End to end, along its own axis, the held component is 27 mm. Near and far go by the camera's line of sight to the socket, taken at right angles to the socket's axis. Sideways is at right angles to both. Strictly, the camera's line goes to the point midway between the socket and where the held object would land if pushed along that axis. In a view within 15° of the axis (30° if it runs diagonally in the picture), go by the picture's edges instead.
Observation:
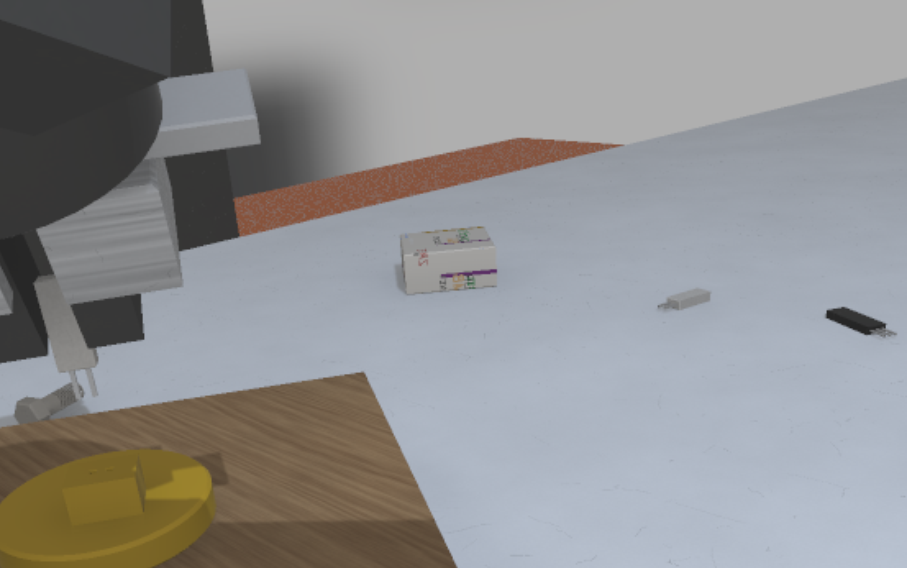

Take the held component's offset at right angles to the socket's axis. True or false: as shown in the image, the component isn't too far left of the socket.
True

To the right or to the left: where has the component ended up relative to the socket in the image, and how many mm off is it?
To the right, 0.8 mm

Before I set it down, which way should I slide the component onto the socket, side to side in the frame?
Left

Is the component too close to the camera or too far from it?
Too far

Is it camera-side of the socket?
No.

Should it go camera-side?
Yes.
